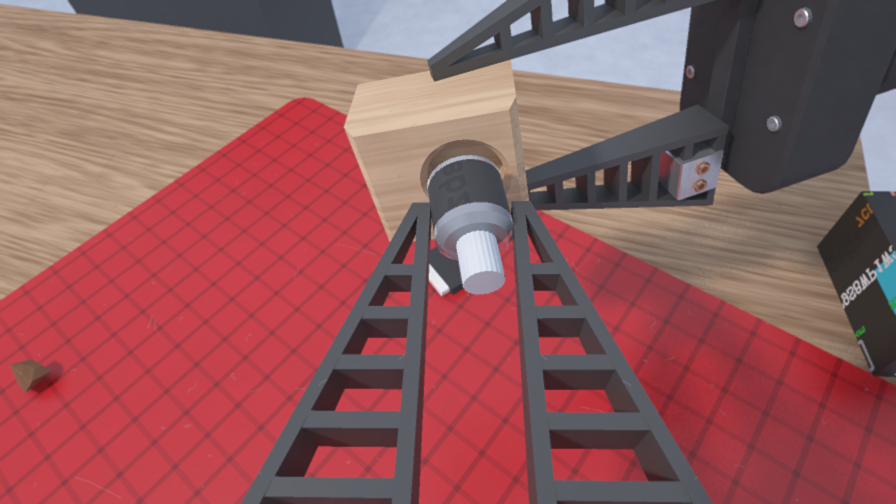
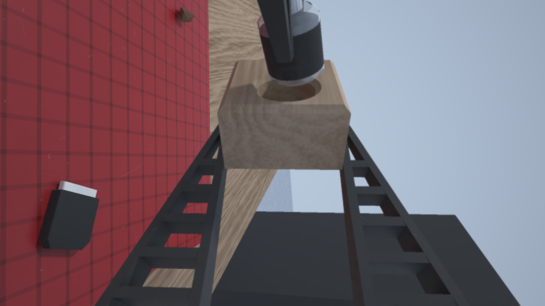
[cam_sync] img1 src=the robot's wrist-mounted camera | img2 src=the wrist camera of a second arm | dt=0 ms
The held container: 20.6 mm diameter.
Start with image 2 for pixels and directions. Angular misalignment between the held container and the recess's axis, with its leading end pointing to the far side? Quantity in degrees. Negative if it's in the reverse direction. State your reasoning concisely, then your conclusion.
If it were straight, the held container would be seen about 68° from end-on
It's seen about 61° from end-on
Its tail end leans 68 - 61 = 7° to the near side, so its leading end points to the far side
Final answer: 7
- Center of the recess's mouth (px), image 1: (465, 179)
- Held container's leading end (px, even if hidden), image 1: (463, 177)
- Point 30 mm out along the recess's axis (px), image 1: (465, 250)
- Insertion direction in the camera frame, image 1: [0.03, -0.70, 0.71]
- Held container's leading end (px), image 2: (297, 74)
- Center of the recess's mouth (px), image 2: (286, 85)
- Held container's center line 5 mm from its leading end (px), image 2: (295, 61)
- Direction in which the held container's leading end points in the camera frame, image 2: [0.20, 0.71, 0.67]
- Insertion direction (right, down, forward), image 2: [0.01, 0.80, 0.60]
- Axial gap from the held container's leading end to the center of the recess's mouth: 4.7 mm
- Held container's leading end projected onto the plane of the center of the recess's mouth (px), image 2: (296, 85)
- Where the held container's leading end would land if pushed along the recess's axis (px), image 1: (463, 168)
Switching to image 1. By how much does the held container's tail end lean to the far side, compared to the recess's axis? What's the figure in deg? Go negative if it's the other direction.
9
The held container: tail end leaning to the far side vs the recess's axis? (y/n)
Yes
